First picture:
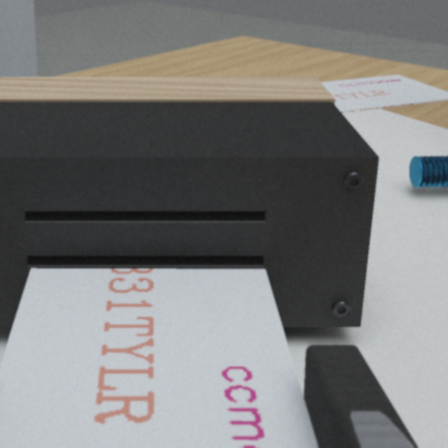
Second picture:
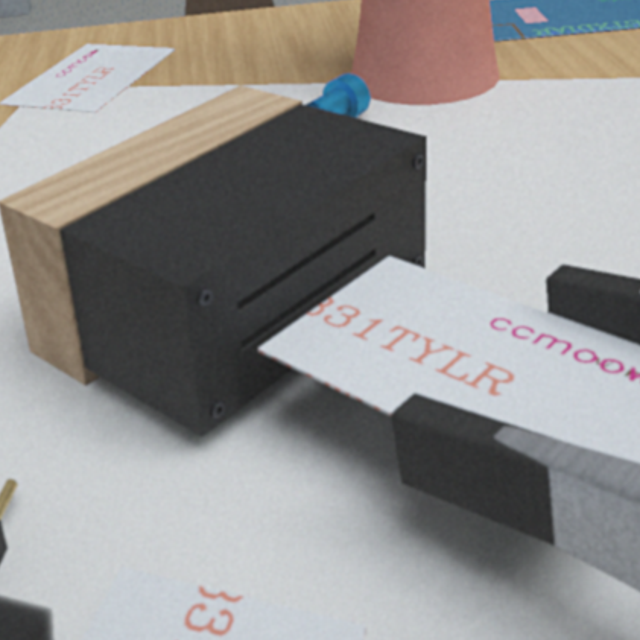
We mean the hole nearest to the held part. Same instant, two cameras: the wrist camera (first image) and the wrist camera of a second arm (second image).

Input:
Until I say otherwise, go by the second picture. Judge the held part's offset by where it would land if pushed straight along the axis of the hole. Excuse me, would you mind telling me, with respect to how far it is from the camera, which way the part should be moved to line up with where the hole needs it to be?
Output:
Nearer the camera
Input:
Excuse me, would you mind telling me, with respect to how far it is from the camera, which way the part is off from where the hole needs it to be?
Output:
Too far from the camera
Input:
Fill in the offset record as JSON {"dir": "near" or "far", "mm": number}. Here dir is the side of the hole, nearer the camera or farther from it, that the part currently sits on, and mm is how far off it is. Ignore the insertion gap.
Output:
{"dir": "far", "mm": 0.6}
